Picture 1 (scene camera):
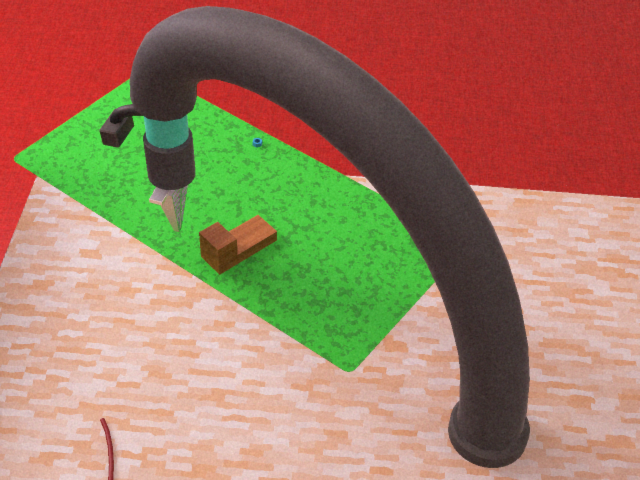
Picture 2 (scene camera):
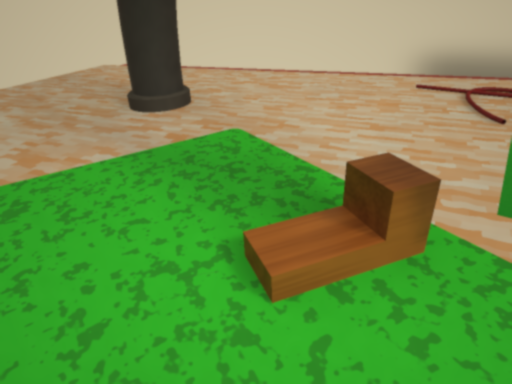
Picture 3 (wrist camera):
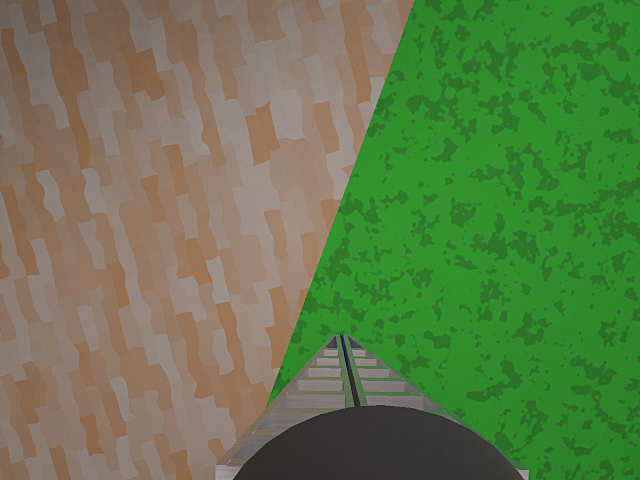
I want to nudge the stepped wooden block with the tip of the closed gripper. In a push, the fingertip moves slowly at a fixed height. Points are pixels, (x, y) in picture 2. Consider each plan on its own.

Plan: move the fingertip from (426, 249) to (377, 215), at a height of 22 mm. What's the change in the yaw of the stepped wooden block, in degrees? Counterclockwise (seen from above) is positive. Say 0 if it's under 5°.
24

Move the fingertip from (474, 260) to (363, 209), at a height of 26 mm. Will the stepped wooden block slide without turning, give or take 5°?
No

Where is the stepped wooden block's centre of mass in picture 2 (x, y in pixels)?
(352, 225)

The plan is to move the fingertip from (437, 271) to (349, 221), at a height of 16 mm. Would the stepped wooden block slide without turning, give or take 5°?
No

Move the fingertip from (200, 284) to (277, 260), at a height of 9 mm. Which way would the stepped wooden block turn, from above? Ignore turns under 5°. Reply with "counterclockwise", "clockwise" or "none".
none
